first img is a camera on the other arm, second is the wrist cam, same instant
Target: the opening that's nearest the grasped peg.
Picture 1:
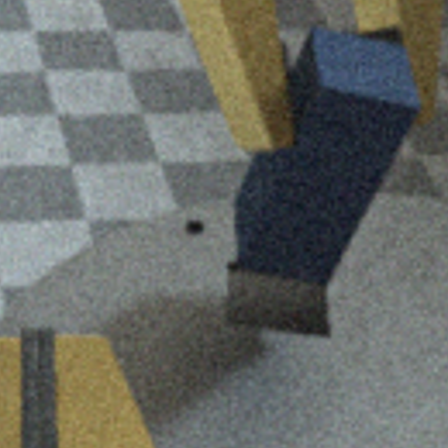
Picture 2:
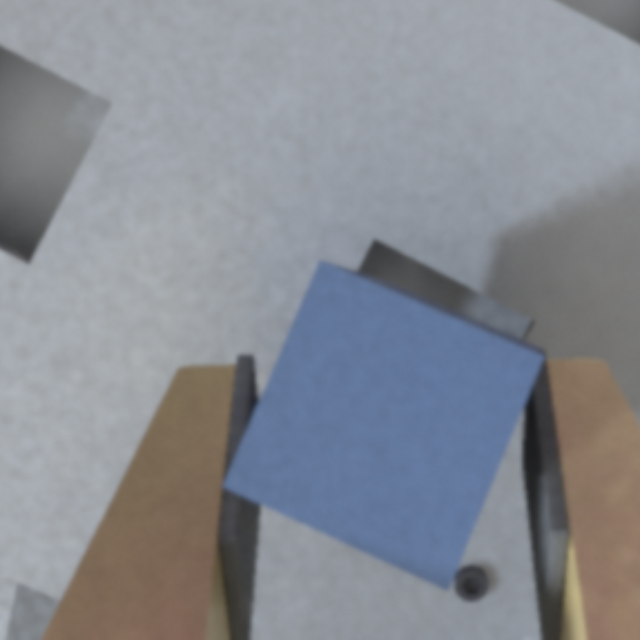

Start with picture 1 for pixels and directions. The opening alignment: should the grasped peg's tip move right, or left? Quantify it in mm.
Right, 1.8 mm
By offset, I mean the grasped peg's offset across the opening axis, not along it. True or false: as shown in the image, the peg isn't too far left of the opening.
False
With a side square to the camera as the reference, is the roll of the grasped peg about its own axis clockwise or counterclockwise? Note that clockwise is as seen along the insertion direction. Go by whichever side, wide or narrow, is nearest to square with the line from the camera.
Counterclockwise
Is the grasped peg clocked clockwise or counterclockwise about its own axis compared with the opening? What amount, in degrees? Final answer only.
Counterclockwise, 5°
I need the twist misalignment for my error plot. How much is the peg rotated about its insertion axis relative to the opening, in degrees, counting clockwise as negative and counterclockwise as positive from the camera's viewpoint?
5°
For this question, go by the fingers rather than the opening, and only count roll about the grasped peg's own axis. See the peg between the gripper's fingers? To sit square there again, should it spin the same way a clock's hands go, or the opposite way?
It should spin the opposite way to a clock's hands, by 24°.
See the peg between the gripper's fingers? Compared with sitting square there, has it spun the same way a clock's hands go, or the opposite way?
It has spun the same way as a clock's hands, by 24°.
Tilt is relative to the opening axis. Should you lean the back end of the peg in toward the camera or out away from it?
away
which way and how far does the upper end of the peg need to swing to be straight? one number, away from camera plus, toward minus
+4°
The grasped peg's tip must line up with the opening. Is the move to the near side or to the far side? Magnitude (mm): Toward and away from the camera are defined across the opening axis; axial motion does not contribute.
0.0 mm
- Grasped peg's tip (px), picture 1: (279, 244)
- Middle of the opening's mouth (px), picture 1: (277, 297)
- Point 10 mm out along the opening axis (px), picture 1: (285, 259)
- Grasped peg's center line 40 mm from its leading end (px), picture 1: (353, 90)
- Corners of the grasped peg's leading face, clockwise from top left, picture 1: (233, 203), (318, 222), (327, 286), (237, 267)
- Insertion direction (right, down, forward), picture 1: [-0.06, 0.85, 0.53]
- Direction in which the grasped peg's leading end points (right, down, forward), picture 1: [-0.22, 0.76, 0.61]
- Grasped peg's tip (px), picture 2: (429, 394)
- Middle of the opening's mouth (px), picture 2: (413, 360)
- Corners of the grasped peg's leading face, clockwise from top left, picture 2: (384, 280), (543, 348), (476, 512), (316, 440)
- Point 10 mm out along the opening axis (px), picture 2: (415, 378)
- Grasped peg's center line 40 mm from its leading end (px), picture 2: (390, 417)
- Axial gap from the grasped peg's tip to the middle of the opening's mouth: 13.3 mm
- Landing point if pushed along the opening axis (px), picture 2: (425, 369)
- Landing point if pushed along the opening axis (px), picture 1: (268, 295)
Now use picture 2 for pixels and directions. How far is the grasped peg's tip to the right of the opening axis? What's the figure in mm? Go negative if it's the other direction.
1.5
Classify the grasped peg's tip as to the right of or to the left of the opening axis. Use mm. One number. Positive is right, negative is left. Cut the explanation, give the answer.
1.5
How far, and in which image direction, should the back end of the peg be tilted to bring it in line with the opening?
6° to the right
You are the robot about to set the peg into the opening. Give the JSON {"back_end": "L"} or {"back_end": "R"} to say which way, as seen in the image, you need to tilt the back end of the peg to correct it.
{"back_end": "R"}
